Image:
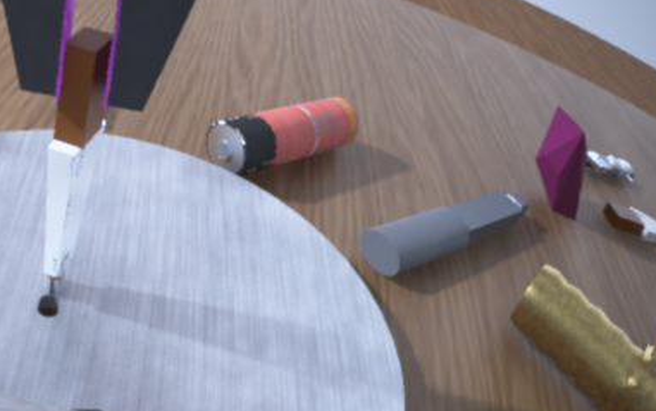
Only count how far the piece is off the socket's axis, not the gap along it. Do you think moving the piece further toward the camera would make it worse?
No
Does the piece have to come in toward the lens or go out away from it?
in
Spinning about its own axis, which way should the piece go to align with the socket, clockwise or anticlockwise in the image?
It should go anticlockwise.
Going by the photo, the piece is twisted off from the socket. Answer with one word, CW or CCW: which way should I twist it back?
CCW
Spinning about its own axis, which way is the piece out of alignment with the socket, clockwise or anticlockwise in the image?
It's out clockwise.
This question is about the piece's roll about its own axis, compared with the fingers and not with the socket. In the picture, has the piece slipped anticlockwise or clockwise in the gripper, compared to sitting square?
clockwise
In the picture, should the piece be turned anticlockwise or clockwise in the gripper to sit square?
anticlockwise
